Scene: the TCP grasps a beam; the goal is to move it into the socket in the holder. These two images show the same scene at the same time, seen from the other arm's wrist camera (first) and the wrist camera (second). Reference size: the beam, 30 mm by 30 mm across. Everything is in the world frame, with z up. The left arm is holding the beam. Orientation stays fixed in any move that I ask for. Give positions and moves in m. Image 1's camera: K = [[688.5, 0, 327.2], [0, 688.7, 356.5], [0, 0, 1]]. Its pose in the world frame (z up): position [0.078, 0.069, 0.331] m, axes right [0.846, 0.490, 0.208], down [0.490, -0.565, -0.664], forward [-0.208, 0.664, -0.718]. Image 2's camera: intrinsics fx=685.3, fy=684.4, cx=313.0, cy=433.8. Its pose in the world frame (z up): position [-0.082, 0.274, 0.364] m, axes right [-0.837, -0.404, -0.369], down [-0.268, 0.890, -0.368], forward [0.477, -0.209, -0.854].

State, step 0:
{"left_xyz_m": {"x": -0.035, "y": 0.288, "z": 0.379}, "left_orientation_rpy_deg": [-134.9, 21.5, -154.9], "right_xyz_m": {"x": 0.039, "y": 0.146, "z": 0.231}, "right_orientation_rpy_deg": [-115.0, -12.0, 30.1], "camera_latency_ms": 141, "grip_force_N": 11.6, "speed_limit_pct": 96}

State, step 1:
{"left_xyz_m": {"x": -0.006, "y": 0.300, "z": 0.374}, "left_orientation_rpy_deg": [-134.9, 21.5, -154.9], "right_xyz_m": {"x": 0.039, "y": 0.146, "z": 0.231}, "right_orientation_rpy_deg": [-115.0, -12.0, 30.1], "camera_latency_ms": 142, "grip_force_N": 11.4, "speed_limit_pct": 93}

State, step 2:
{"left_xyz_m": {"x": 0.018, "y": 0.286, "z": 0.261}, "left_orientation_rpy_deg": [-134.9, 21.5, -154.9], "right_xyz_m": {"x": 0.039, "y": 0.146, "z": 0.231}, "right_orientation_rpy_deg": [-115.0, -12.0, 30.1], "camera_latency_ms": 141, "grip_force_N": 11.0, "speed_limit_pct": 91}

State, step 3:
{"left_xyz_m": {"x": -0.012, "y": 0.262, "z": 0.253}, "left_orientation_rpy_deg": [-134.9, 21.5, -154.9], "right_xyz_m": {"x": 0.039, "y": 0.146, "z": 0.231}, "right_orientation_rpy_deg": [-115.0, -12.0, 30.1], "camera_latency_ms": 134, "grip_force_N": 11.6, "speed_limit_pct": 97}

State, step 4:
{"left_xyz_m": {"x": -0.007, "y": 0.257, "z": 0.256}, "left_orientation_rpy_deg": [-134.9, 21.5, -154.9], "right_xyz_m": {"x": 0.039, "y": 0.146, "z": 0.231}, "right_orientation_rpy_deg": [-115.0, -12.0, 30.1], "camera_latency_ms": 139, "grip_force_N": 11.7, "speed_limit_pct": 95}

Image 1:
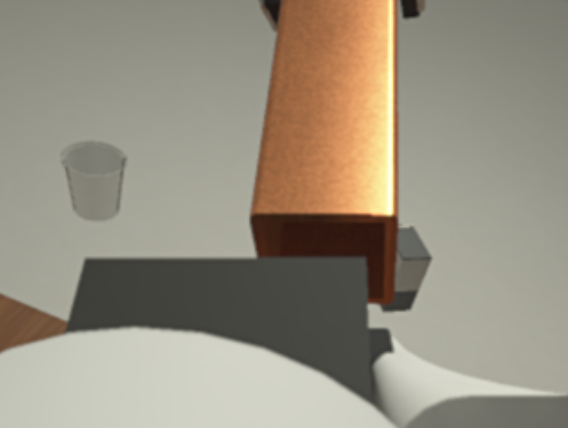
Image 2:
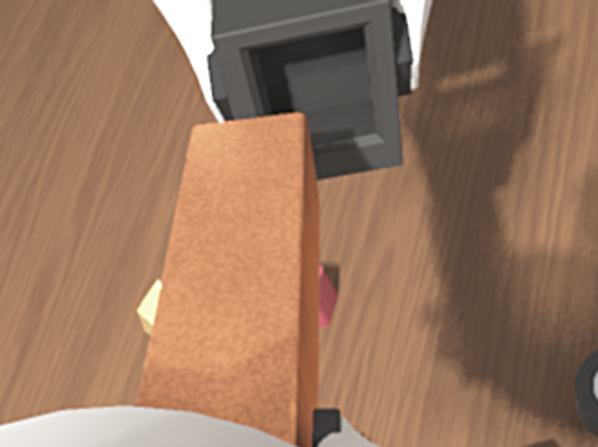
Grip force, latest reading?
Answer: 11.7 N
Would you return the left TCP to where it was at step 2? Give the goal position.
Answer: {"x": 0.018, "y": 0.286, "z": 0.261}
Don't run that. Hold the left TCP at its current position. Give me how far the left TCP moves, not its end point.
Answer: {"x": 0.000, "y": 0.000, "z": 0.000}
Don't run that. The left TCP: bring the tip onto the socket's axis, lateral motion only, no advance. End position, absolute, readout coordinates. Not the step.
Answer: {"x": -0.022, "y": 0.248, "z": 0.256}
